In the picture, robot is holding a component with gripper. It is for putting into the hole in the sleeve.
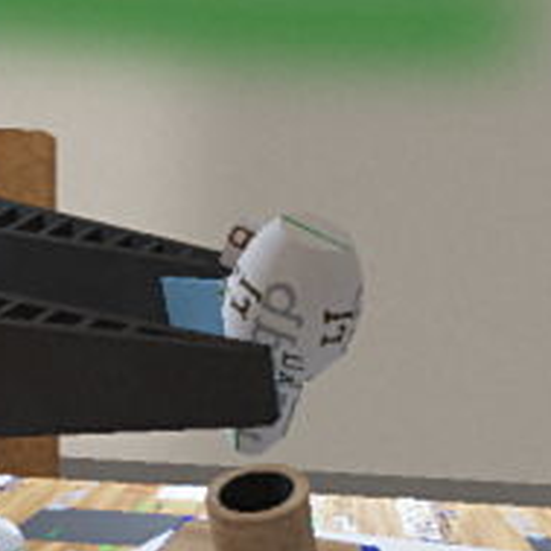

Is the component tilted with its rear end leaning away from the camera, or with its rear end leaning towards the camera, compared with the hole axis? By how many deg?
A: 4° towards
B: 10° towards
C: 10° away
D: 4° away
B

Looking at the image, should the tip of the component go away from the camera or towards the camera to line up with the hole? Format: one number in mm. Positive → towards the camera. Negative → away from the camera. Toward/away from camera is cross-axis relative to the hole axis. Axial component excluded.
1

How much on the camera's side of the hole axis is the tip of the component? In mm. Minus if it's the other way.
-1

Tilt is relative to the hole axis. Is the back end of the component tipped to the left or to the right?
right

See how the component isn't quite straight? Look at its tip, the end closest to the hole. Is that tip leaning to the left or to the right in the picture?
Left
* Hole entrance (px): [256, 490]
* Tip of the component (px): [247, 444]
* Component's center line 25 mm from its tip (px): [277, 351]
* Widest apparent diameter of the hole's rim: 73 px
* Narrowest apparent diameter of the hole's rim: 39 px
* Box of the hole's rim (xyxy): [219, 471, 292, 511]
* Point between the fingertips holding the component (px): [307, 351]
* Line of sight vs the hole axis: 58°
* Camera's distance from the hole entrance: 22.8 cm
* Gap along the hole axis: 12 mm
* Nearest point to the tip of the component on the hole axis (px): [248, 446]
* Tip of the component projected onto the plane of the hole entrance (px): [255, 488]
